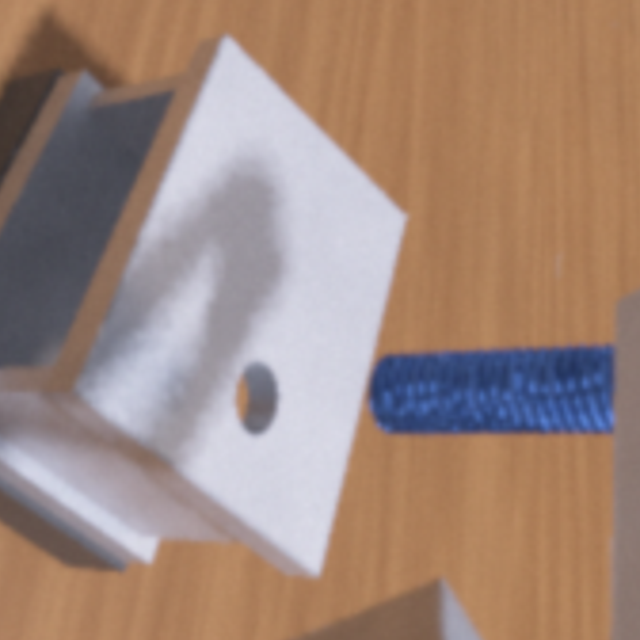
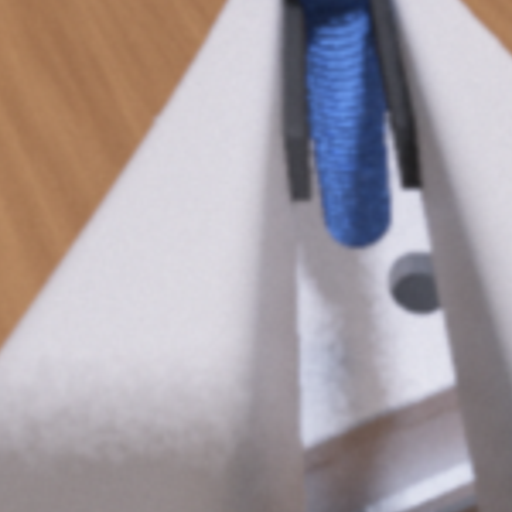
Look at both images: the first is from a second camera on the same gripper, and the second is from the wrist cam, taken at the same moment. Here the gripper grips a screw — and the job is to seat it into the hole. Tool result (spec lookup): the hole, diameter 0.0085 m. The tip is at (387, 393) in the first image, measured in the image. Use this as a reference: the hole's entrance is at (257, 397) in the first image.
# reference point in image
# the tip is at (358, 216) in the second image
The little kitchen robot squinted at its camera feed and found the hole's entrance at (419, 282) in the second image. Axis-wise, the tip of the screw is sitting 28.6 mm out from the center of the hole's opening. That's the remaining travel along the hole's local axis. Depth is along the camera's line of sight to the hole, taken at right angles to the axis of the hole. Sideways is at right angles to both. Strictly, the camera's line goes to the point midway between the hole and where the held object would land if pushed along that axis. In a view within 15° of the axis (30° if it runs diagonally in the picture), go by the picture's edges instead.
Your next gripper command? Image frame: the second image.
Move the screw 6.7 mm right and 6.7 mm away from the camera. Then push it straight in.
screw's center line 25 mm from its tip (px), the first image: (584, 388)
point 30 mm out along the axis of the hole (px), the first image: (445, 393)
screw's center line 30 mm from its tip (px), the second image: (339, 44)
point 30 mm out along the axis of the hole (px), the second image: (412, 150)
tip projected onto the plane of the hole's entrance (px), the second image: (371, 337)
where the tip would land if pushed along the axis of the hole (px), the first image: (206, 398)
